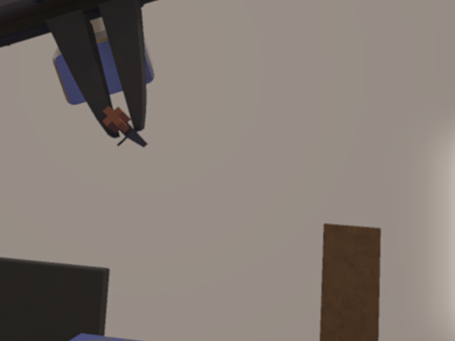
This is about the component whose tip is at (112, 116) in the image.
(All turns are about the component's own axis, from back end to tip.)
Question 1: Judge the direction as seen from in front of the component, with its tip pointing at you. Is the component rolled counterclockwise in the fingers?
Yes
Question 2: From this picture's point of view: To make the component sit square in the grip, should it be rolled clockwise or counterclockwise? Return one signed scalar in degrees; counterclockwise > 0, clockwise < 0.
-27
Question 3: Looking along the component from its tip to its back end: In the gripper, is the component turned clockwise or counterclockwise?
Counterclockwise
